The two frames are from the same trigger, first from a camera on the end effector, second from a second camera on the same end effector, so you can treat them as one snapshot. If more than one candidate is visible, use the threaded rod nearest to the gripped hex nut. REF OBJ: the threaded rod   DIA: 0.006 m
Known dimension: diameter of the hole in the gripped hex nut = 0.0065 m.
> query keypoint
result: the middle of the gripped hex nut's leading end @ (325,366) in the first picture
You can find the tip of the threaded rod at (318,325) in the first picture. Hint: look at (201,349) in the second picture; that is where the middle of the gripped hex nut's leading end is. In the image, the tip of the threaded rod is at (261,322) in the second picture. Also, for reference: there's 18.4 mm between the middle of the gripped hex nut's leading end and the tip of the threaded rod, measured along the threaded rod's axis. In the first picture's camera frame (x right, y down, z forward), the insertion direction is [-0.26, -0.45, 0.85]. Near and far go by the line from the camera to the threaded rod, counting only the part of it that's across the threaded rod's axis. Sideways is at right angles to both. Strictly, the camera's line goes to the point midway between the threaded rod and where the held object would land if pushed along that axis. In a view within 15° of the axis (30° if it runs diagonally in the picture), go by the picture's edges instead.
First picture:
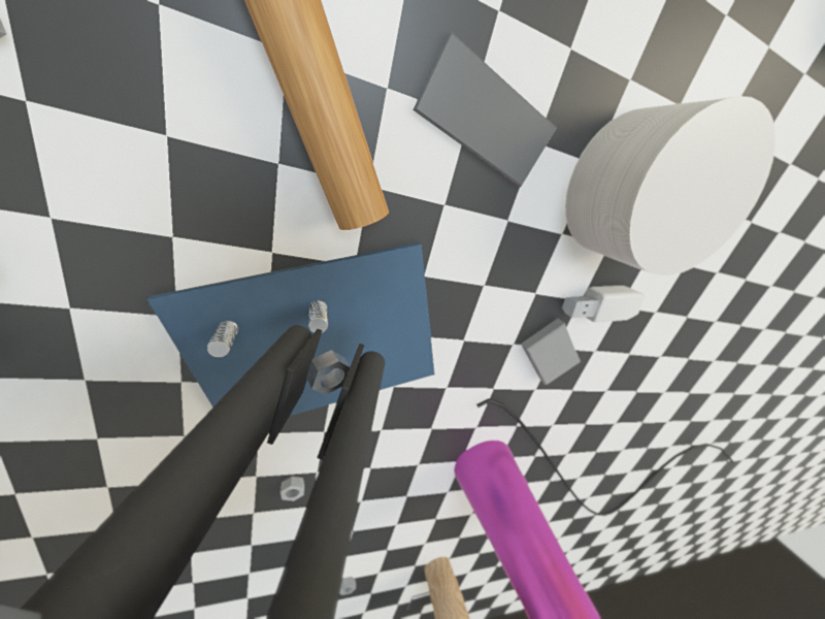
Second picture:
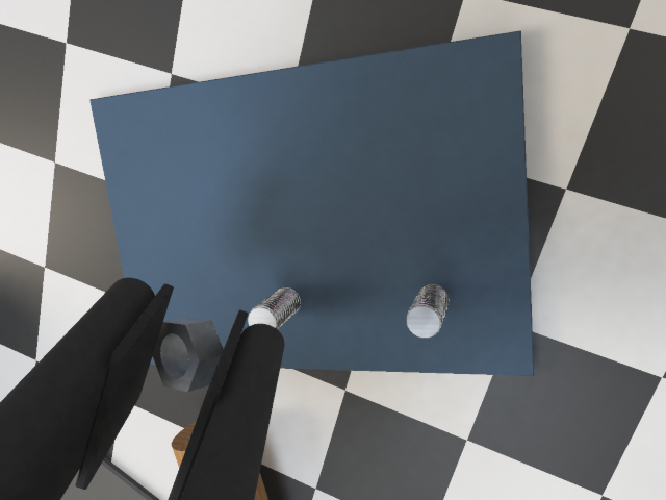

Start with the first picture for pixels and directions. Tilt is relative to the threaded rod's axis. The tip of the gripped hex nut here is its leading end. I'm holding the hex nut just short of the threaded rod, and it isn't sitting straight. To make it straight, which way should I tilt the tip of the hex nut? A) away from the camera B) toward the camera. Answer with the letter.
A
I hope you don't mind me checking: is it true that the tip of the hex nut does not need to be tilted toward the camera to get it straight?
Yes
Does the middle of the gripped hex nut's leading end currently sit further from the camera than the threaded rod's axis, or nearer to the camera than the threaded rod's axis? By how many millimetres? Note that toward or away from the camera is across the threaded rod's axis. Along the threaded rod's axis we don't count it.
2.0 mm further
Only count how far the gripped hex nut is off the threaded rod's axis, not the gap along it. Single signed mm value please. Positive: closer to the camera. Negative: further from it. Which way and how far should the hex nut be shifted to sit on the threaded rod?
2.0
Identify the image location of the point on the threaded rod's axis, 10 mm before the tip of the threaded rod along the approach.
(318,343)
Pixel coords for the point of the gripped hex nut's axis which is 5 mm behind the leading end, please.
(332,378)
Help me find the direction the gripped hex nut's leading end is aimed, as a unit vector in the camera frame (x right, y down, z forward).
[-0.56, -0.51, 0.65]
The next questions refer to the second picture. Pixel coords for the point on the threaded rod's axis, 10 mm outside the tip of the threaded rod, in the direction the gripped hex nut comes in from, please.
(236,342)
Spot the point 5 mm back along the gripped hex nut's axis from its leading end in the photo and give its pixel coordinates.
(174,356)
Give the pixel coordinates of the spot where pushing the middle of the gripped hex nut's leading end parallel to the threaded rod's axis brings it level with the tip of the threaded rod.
(254,309)
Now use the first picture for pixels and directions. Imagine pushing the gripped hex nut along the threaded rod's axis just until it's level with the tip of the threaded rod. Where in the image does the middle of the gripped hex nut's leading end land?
(323,331)
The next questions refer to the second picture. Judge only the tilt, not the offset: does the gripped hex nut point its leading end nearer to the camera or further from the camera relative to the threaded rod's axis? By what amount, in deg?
10° nearer
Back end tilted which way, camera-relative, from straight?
Away from the camera.
